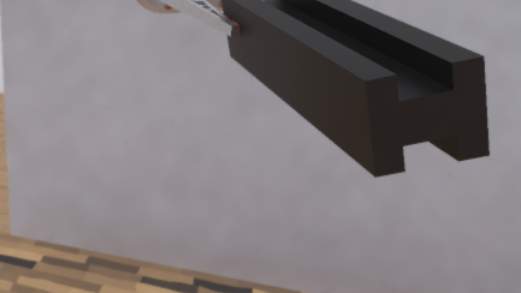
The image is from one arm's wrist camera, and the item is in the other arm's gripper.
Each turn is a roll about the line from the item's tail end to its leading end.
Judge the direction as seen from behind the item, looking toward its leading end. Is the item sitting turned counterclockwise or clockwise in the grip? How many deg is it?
clockwise, 11.3°
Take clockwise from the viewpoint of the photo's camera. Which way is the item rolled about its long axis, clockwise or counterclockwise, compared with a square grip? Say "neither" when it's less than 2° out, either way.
counterclockwise
